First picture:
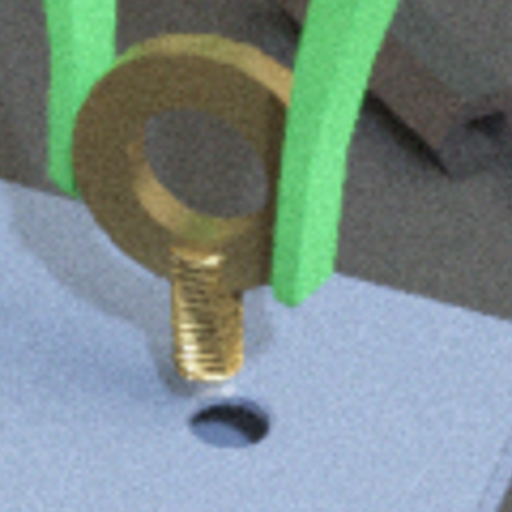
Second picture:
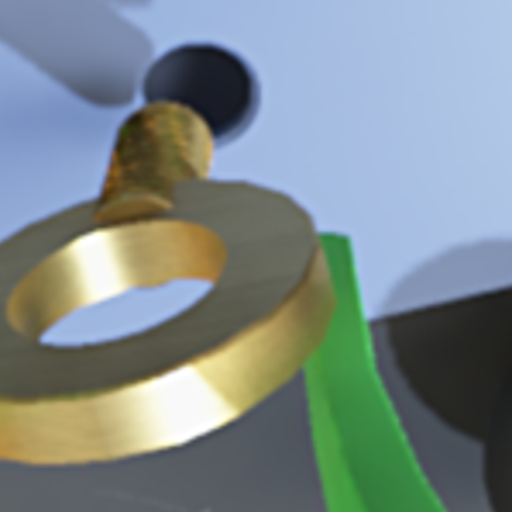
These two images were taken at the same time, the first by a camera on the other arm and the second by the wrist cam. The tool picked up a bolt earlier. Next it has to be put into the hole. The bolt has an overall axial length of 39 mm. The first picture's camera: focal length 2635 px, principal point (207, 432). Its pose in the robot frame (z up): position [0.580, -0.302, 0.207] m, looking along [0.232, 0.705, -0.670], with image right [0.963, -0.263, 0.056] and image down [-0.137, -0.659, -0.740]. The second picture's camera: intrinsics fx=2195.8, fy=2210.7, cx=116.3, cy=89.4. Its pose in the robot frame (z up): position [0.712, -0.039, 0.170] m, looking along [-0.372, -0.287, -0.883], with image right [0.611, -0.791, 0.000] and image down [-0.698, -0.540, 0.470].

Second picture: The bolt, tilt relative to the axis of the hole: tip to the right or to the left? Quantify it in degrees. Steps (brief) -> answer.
Tip at (164, 145)
30 mm back along its center line: (117, 349)
If it were straight, that would be at (172, 370)
The difference has a component of 54.6 px to the left
At about 15.12 px/mm, that's 54.6 / 15.12 = 3.6 mm
Its tail end leans asin(3.6 / 30) = 7° that way, so its tip points to the right
Answer: 7° right
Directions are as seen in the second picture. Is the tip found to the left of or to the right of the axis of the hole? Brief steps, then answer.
Tip at (164, 145), hole at (197, 96)
Gap along the axis ≈ 6.7 mm
Pushed straight in, it lands at (162, 104)
Its miss has a component of 35.4 px to the left
Scale that way ≈ 12.36 px/mm
Offset = 35.4 / 12.36 = 2.9 mm
Answer: left
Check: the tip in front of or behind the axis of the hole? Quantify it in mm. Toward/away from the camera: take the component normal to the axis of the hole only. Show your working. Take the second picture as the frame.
The second picture: tip at (164, 145), hole at (197, 96)
The first picture: tip at (208, 364), hole at (229, 417)
Let g be the gap along the axis, d the offset away from the second picture's camera, and s the offset to the right in the second picture
s ≈ -2.9 mm
In the second picture it looks 3.7 mm out along the axis: 0.47 g + 0.88 d + 0.01 s = 3.7
In the first picture it looks 5.6 mm out along the axis: 0.75 g - 0.58 d - 0.33 s = 5.6
Solving: g = 6.7 mm, d = 0.7 mm
Answer: 0.7 mm behind
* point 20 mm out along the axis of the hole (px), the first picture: (240, 276)
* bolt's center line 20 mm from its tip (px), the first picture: (205, 206)
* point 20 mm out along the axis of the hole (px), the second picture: (206, 227)
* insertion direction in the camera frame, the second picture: [0.00, -0.47, 0.88]
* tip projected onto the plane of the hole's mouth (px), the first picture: (204, 409)
